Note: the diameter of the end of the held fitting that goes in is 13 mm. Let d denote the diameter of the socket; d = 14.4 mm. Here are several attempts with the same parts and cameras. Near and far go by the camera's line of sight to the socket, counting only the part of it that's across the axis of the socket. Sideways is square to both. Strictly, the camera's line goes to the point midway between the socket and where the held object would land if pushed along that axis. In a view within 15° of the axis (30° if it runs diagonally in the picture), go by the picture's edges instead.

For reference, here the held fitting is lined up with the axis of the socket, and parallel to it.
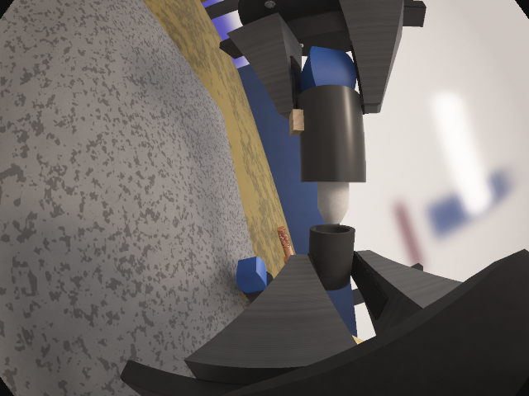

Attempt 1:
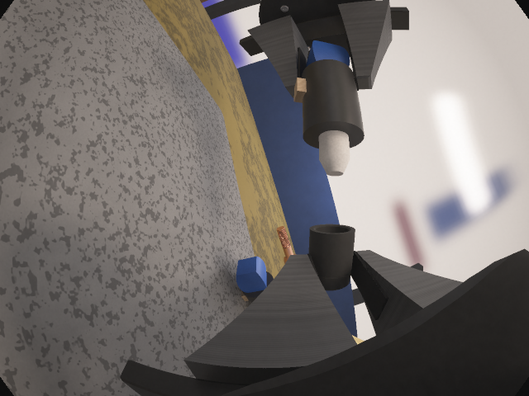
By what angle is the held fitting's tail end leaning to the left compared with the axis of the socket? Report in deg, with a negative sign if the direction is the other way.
0
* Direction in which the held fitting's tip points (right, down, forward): [-0.08, 0.98, -0.17]

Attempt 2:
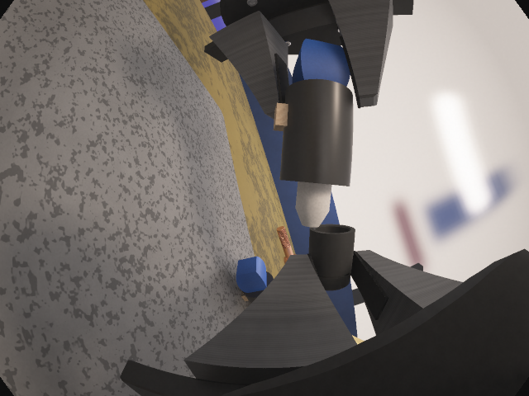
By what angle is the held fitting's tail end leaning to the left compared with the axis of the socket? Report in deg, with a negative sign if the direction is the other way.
-5
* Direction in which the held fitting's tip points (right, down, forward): [-0.08, 0.99, 0.10]

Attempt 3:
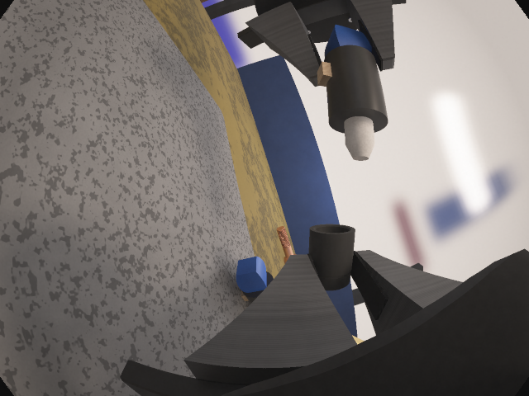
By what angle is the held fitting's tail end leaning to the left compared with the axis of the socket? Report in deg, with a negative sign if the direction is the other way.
-1
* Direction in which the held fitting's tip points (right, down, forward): [-0.07, 1.00, -0.07]

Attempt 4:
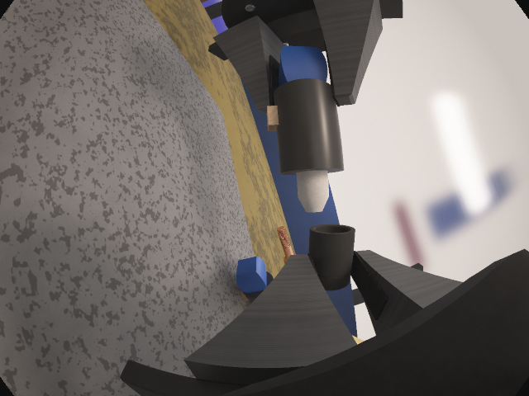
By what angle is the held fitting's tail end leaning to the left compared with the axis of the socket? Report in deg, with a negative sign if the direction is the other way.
3
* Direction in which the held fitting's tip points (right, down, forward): [0.06, 1.00, 0.03]

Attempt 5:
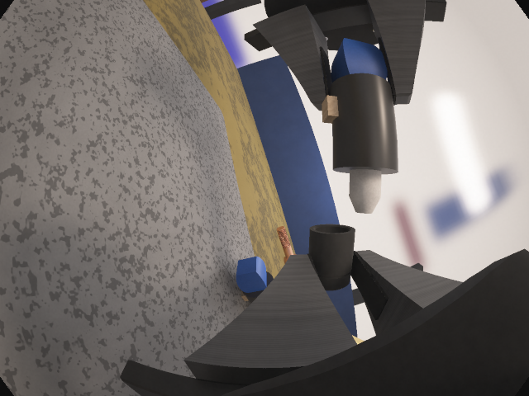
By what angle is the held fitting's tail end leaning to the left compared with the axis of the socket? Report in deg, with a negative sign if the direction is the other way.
-2
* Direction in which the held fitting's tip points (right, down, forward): [-0.04, 1.00, 0.04]

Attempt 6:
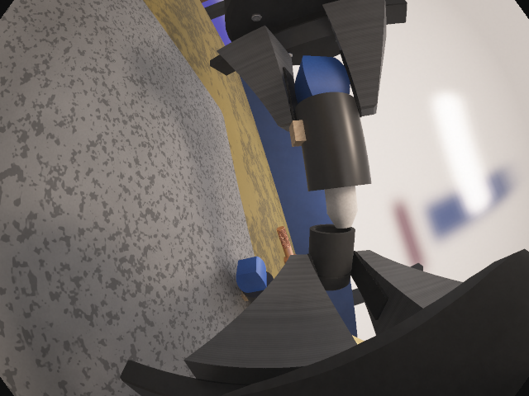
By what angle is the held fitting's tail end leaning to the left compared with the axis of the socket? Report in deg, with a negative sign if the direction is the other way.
7
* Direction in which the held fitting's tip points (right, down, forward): [0.12, 0.99, 0.01]

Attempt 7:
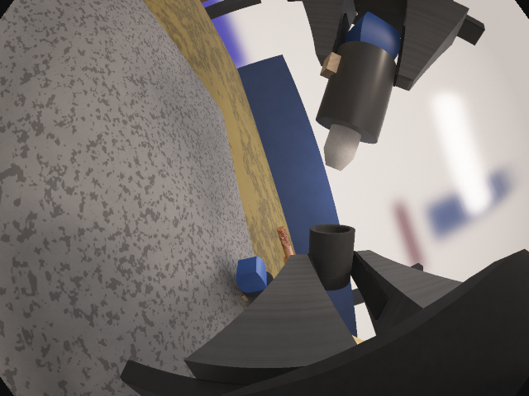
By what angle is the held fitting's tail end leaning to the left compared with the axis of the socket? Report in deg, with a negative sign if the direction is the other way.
-22
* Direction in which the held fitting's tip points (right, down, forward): [-0.32, 0.92, 0.24]
